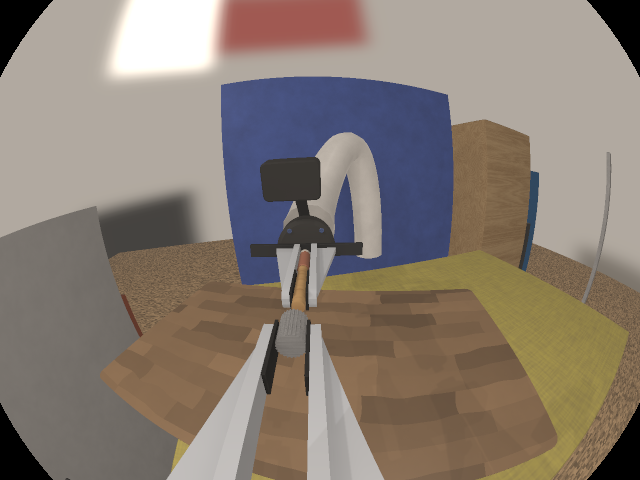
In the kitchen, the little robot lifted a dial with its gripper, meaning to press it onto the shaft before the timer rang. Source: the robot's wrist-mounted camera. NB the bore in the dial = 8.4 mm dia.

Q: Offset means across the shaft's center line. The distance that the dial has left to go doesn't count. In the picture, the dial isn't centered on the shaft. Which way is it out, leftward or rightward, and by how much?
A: Leftward, 1.0 mm
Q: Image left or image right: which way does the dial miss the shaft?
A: Image left
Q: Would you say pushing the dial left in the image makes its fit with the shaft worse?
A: Yes
